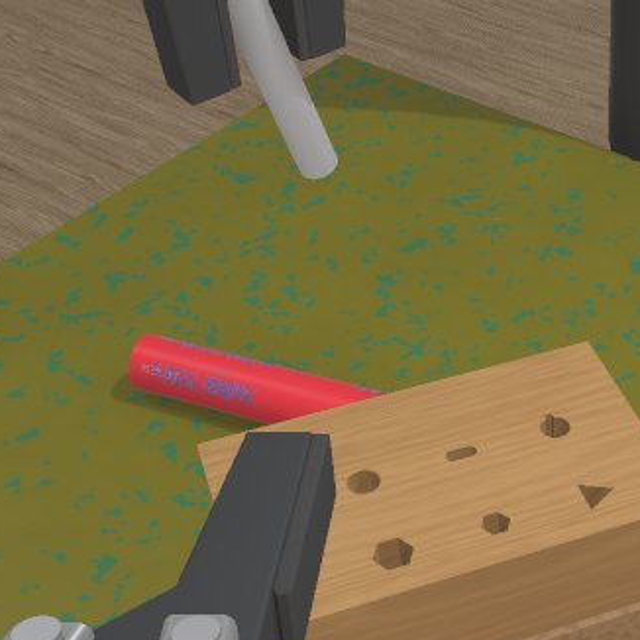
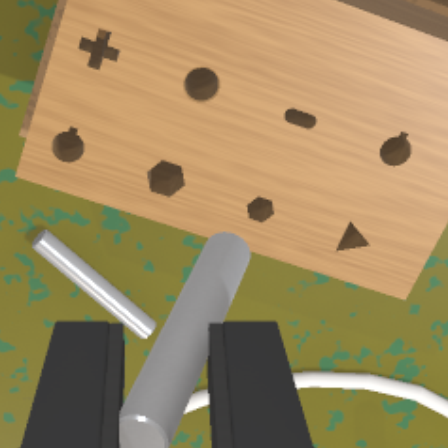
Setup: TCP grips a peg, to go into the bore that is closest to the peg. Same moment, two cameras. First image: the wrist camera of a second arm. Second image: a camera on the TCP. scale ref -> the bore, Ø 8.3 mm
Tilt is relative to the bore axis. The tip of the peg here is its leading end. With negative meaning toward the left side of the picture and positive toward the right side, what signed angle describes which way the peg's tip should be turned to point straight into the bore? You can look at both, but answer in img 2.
-16°

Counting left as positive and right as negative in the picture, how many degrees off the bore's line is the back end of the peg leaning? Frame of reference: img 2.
16°

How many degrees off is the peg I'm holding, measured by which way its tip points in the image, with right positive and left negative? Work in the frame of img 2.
16°

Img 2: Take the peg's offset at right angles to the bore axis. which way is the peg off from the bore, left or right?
right
